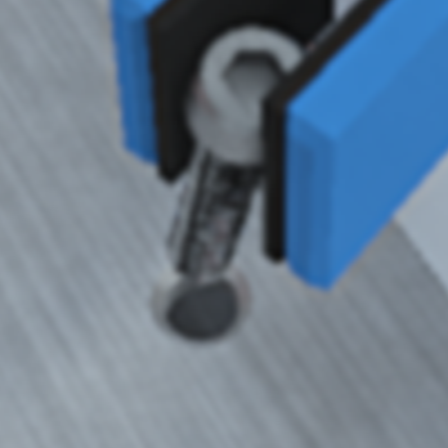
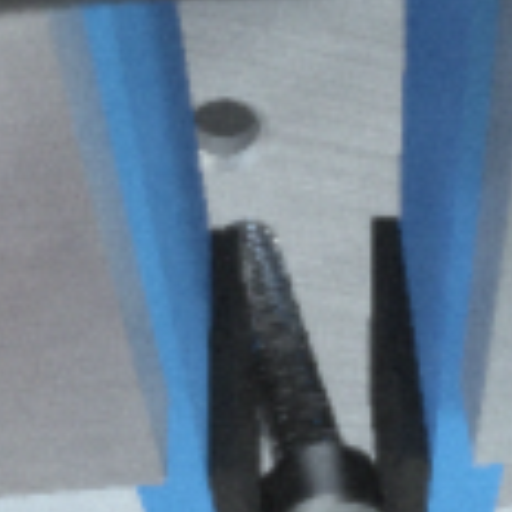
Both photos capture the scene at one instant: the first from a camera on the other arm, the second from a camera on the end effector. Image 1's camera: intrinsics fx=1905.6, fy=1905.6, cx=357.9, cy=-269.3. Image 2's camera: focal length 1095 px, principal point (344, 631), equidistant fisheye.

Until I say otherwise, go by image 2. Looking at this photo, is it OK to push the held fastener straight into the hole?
Not yet. Swing the held fastener's tail end 10.6 degrees left and 2.3 degrees farther from the camera, pivoting on its tip. Move the held fastener 2 mm left and 2 mm closer to the camera. Then guide it straight in.
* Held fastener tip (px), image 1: (199, 252)
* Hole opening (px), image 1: (201, 299)
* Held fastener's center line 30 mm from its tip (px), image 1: (249, 97)
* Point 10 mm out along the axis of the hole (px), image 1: (198, 247)
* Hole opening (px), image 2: (223, 135)
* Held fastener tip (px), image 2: (244, 241)
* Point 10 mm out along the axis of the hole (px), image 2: (222, 200)
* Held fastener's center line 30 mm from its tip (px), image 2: (321, 501)
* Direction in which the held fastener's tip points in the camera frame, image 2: [-0.25, -0.86, 0.45]
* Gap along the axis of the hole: 14 mm
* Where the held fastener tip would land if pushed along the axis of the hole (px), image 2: (244, 148)
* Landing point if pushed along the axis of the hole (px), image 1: (204, 326)
